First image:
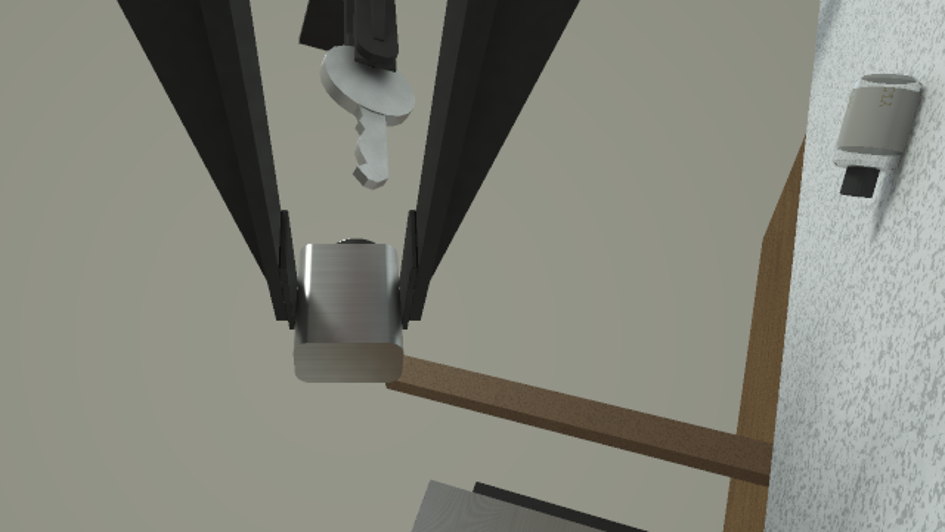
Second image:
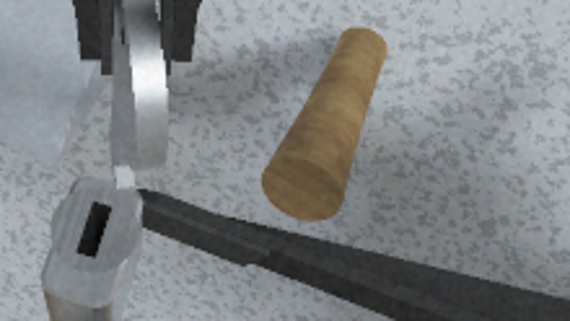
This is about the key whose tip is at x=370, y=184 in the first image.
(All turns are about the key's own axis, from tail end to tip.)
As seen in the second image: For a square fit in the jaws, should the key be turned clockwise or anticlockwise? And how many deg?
8.8° clockwise

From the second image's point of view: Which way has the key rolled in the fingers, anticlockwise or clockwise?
Anticlockwise

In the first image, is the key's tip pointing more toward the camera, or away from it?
Toward

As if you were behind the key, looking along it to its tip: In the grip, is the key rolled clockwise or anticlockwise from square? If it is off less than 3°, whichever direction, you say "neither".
Anticlockwise
